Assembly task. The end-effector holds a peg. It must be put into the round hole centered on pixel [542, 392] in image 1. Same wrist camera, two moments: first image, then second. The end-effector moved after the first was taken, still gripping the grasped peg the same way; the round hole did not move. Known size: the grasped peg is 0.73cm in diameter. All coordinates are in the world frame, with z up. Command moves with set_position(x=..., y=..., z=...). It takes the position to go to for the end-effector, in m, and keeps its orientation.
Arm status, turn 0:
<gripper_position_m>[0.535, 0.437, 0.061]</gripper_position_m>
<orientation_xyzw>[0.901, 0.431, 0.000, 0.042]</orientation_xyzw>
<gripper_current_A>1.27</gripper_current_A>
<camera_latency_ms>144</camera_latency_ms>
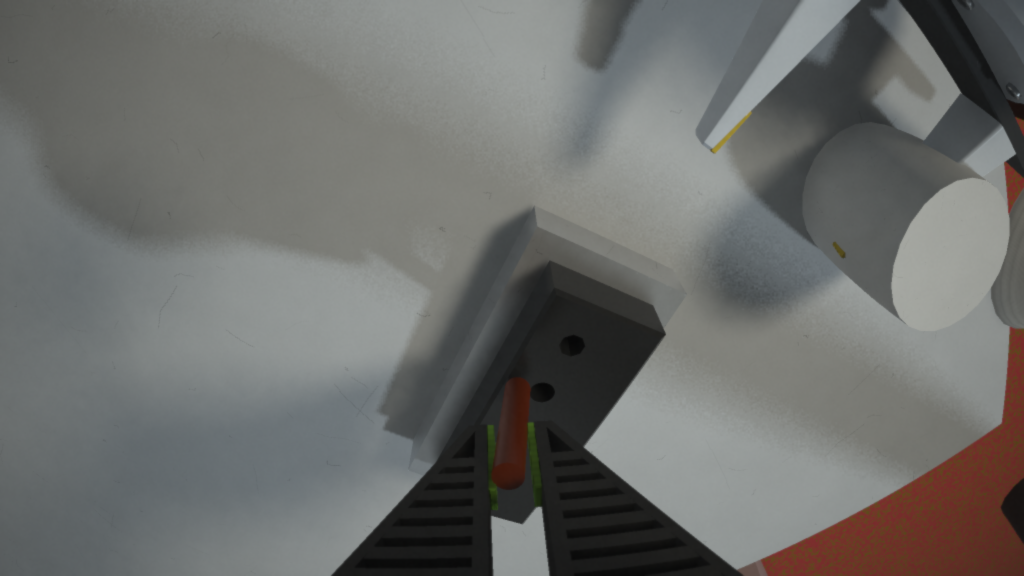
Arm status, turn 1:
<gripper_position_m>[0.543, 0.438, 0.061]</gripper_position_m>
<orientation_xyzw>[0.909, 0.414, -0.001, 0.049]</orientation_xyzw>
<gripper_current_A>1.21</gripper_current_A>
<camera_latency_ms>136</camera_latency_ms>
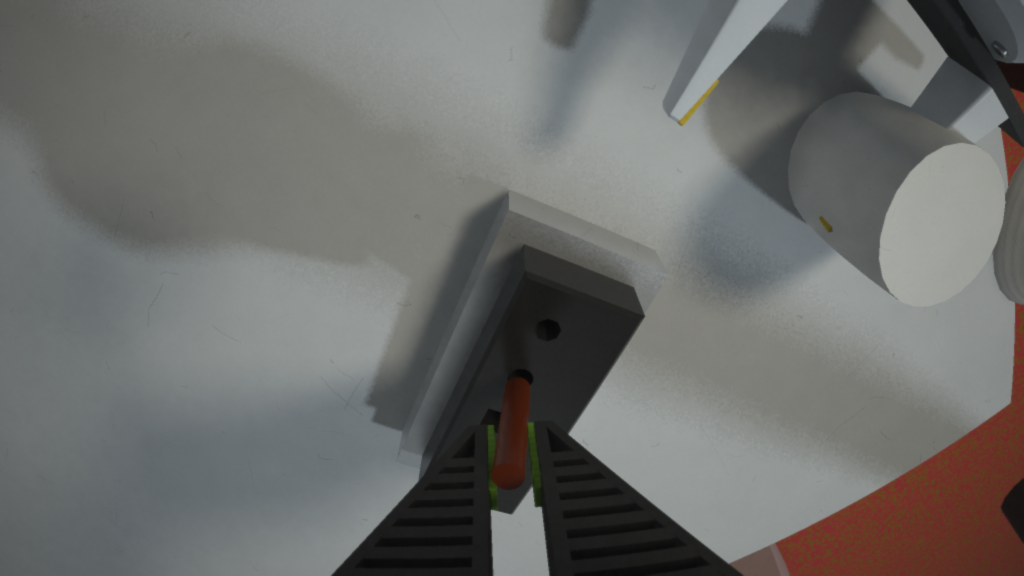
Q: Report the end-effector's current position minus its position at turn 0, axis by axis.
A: [0.008, 0.001, 0.000]
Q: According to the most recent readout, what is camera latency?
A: 136 ms
